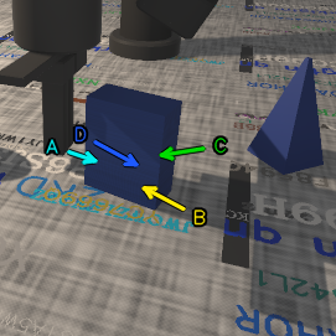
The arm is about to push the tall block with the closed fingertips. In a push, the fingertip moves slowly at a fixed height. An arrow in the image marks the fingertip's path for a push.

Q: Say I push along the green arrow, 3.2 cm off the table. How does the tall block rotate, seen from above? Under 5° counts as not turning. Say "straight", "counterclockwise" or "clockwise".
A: clockwise
